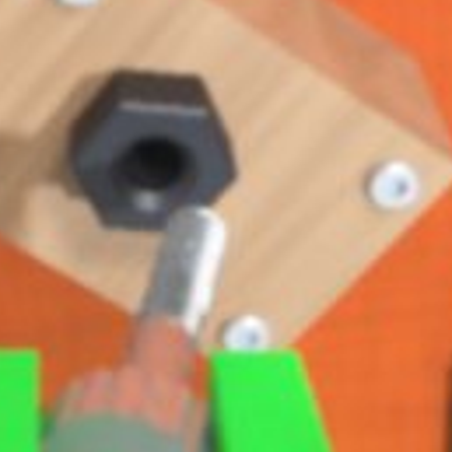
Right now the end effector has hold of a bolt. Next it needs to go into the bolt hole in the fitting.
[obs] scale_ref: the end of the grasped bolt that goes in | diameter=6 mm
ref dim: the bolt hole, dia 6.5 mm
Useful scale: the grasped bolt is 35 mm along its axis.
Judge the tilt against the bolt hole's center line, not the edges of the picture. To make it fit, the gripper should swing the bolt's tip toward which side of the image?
Left

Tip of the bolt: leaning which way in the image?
Right

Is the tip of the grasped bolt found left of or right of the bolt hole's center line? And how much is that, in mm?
3 mm right

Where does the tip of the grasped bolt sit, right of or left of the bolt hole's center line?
right

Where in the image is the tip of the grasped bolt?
[196, 232]

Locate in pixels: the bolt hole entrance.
[154, 172]

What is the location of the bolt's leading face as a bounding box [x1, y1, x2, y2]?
[167, 206, 226, 256]

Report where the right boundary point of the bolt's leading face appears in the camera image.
[226, 232]

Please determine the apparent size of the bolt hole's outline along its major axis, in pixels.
64

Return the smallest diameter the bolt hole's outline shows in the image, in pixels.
54

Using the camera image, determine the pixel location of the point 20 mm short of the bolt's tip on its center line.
[158, 361]

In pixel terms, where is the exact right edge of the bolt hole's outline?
[185, 168]

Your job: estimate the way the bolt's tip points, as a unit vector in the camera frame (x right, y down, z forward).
[0.24, -0.49, 0.84]

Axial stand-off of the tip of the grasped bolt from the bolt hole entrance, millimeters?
11 mm

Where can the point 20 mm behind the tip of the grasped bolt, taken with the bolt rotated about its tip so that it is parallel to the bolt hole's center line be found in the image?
[215, 364]

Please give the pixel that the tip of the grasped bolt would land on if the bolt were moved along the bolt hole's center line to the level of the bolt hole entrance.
[188, 171]

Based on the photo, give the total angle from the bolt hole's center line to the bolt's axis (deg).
14.0
